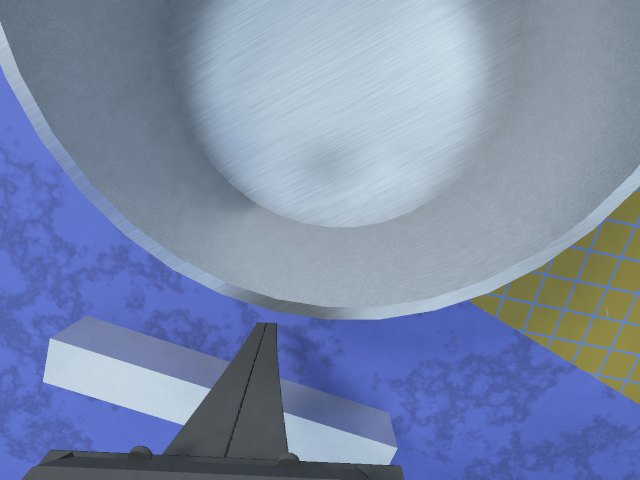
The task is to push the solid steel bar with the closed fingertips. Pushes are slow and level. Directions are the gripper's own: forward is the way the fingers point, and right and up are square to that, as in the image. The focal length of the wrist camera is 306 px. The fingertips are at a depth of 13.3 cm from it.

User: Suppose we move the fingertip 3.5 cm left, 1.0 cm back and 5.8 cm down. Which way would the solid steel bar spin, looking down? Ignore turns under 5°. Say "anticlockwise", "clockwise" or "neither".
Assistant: anticlockwise

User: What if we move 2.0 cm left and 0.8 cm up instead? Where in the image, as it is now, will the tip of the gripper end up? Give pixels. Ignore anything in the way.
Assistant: (219, 309)

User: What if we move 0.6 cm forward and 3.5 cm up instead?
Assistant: (266, 249)
